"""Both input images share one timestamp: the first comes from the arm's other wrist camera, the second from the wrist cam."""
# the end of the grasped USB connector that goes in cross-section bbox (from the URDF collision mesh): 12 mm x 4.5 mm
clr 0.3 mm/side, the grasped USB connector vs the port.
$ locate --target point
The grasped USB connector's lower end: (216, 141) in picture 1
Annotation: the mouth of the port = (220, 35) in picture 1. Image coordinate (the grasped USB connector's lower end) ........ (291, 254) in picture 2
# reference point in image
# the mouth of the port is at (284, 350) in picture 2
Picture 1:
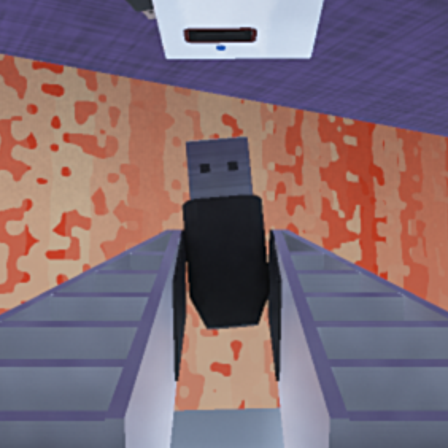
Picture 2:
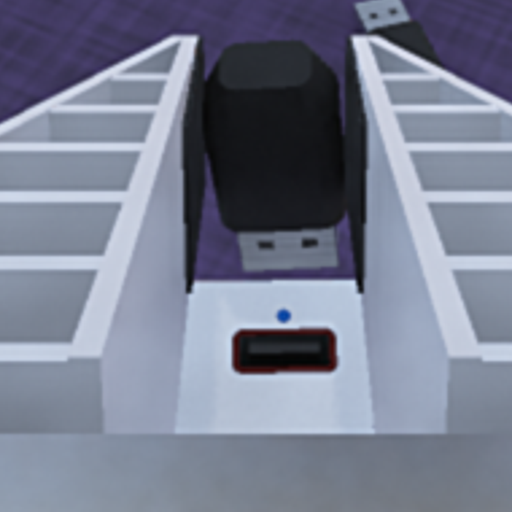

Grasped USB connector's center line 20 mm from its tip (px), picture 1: (225, 243)
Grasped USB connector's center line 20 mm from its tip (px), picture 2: (277, 156)
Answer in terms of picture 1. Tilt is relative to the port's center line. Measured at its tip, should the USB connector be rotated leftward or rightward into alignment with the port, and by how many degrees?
Rightward, 4.9°
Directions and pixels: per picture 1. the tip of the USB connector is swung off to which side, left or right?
left
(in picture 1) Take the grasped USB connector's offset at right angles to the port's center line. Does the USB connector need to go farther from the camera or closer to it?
Closer to the camera, by 1.4 mm.
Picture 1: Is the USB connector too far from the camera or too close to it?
Too far from the camera, by 1.4 mm.
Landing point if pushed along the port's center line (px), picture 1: (216, 38)
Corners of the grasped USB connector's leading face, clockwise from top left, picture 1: (184, 140), (247, 135), (247, 142), (186, 147)
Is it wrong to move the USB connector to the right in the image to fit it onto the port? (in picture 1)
No
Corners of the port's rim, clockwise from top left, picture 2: (238, 335), (329, 333), (331, 366), (238, 368)
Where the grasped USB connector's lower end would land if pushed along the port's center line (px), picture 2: (289, 341)
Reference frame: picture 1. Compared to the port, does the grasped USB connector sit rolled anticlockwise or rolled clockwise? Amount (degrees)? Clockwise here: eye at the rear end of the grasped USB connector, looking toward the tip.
Clockwise, 1.0 degrees
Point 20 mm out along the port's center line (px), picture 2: (285, 270)
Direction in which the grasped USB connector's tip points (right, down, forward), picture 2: [0.09, 0.68, 0.72]
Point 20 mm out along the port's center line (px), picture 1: (220, 132)
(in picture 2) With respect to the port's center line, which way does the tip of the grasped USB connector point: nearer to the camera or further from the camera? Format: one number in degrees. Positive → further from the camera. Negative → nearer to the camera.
+0.1
